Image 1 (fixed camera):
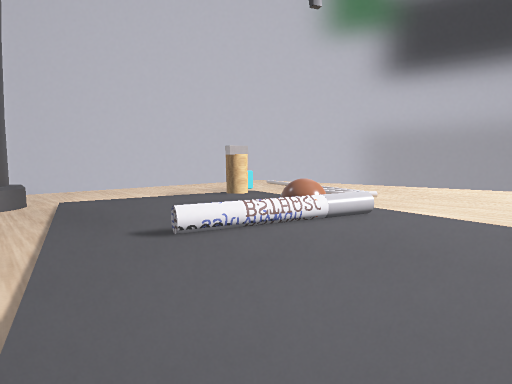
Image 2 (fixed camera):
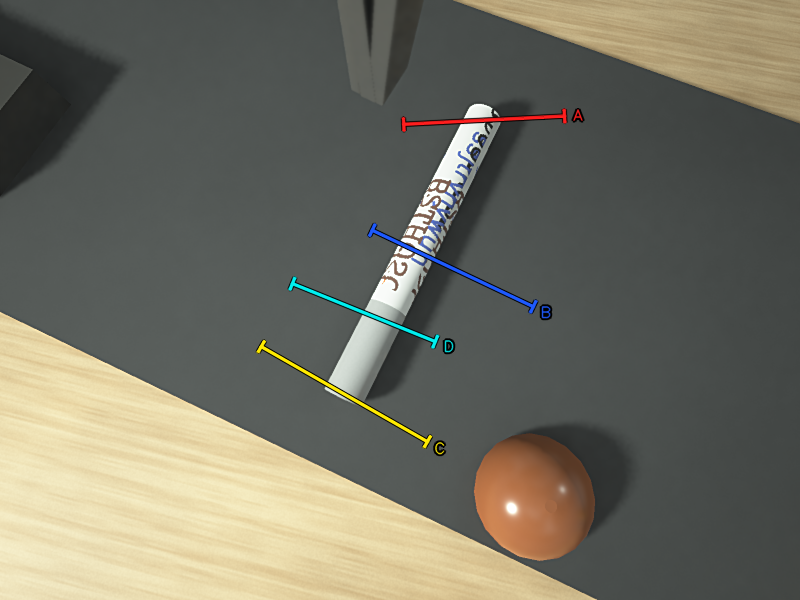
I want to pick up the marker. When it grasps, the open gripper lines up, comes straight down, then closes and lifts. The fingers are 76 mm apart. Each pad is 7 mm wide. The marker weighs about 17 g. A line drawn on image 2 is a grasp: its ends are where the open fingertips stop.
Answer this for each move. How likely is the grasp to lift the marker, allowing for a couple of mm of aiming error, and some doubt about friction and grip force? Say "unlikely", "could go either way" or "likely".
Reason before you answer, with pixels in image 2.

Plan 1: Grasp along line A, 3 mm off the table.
Open fingertips: (403, 124) and (564, 116)
Way in: clear.
The fingers overlap it by 13 mm from their tips.
They only catch its edge, so the first finger pushes it aside.
Answer: unlikely
